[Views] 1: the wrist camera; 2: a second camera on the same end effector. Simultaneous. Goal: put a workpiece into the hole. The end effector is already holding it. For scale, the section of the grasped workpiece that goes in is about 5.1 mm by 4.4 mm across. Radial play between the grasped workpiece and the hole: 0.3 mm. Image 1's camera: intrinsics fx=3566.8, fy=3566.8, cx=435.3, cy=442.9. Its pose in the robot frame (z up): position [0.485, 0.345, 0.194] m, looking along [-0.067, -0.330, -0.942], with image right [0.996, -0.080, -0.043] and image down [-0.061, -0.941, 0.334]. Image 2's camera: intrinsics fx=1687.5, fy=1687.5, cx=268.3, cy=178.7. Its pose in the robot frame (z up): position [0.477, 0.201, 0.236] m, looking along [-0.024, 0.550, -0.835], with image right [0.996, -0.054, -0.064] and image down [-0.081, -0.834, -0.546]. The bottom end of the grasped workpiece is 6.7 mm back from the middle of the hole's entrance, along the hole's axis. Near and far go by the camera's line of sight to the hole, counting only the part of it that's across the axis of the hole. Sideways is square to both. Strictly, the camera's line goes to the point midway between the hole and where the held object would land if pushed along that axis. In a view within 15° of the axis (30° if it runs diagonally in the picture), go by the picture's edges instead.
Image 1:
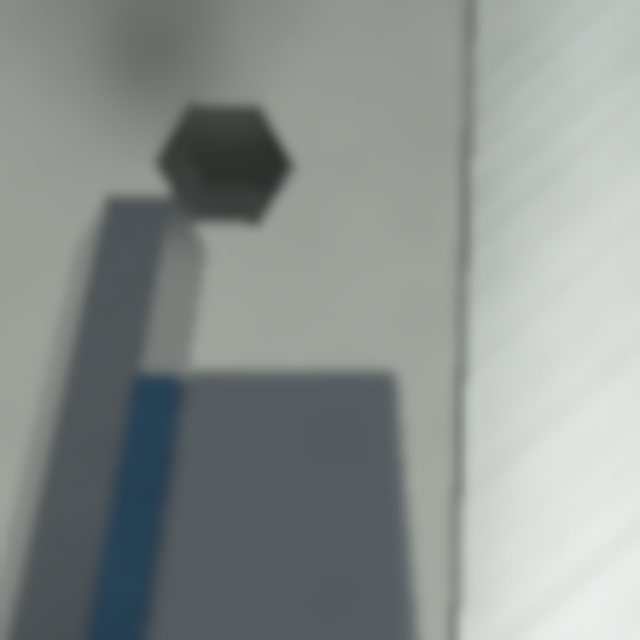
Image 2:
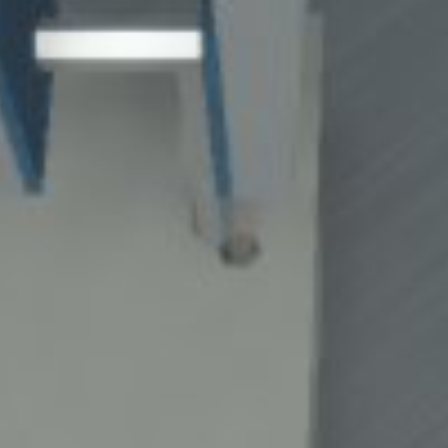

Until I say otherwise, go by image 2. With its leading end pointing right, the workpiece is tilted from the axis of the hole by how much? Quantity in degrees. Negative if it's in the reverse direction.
-1
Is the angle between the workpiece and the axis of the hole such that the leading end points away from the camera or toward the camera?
away
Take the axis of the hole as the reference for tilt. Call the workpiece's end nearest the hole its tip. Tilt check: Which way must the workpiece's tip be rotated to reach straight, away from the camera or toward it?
The tip must be rotated 6° toward the camera.
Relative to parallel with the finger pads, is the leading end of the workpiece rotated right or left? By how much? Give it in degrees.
0°
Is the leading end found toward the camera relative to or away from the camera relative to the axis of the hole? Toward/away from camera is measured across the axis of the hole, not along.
toward
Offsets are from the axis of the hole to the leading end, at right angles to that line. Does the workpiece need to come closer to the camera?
No.
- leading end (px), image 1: (142, 244)
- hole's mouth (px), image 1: (224, 164)
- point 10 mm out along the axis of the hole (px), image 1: (198, 234)
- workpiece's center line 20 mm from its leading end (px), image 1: (97, 472)
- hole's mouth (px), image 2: (239, 249)
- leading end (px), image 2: (213, 231)
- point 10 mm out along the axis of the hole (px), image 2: (232, 206)
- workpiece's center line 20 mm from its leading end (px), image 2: (203, 153)
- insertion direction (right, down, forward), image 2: [0.06, 0.55, 0.84]
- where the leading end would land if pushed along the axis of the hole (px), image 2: (218, 259)
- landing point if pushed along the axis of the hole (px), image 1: (162, 197)
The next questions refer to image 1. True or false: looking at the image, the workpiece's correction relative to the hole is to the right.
True
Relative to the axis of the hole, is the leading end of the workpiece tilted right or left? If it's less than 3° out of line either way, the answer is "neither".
left
